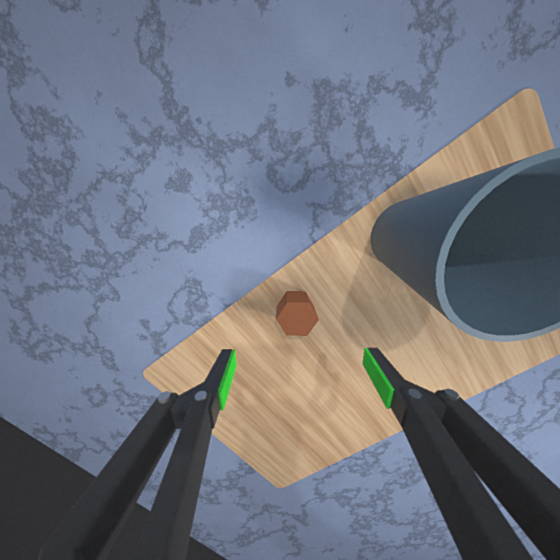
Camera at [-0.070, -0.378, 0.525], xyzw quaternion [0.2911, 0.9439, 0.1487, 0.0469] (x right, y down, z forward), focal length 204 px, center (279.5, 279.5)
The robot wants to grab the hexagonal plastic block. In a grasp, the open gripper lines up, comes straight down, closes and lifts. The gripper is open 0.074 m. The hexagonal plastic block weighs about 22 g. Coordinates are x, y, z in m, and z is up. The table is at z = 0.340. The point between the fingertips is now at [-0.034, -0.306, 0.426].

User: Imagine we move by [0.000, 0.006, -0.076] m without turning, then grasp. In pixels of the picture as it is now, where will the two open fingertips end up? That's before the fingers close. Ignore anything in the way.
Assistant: [256, 308] and [334, 307]

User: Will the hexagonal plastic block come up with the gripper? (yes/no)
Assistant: yes
